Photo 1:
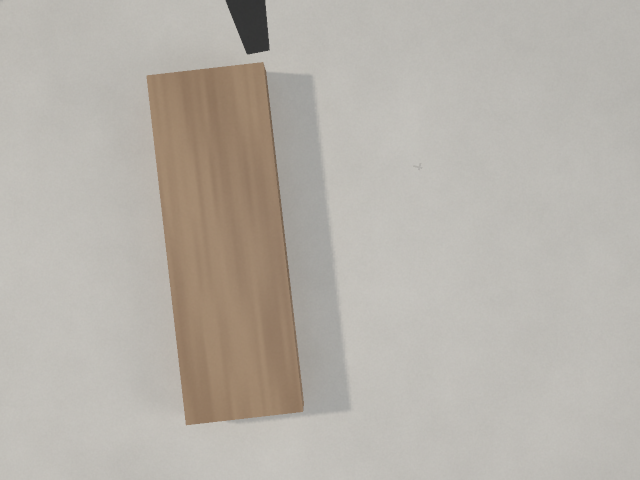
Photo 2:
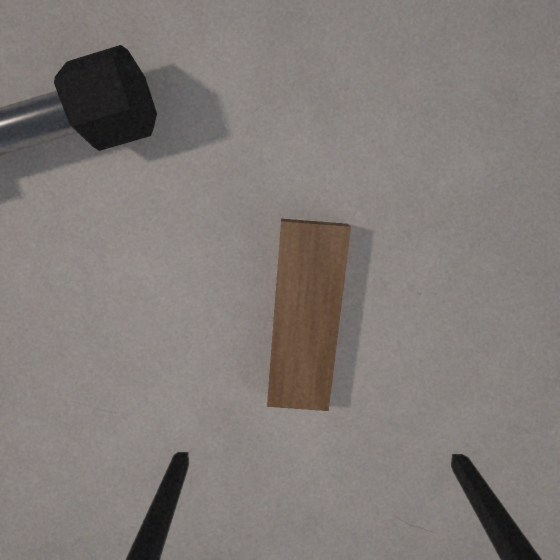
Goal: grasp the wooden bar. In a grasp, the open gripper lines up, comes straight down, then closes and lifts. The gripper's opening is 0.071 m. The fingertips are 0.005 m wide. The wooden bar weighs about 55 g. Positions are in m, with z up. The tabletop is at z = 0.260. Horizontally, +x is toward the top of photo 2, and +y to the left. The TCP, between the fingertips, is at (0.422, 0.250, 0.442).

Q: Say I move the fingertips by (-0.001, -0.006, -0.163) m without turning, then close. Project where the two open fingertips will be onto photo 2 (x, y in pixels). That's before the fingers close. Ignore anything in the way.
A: (253, 289) and (362, 290)

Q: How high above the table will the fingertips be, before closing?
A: 0.019 m

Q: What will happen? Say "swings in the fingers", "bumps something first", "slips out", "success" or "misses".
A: misses

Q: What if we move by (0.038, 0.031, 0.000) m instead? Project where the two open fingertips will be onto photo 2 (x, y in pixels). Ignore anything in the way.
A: (54, 327) and (340, 329)

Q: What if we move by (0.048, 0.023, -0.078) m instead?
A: (168, 236) and (335, 237)

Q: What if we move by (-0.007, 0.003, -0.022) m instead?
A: (196, 429) and (413, 430)

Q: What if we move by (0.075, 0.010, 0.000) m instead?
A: (125, 173) and (444, 174)

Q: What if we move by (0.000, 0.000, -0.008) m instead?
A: (195, 438) and (440, 440)

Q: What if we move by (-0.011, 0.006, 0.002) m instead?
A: (166, 496) and (425, 498)

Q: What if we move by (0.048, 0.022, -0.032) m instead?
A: (132, 260) and (357, 261)
